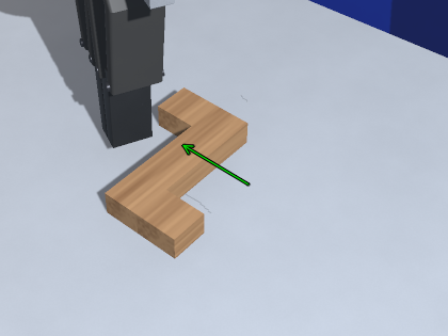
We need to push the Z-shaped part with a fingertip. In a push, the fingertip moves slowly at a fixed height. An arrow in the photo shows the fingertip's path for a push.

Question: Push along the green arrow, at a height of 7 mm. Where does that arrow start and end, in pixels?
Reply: From [248, 184] to [183, 145]

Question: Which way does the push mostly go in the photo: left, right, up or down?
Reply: left

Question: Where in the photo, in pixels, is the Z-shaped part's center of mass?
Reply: [179, 166]

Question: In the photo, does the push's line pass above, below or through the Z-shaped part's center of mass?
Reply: Above it

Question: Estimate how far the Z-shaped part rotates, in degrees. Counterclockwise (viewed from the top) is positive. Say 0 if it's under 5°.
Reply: 30
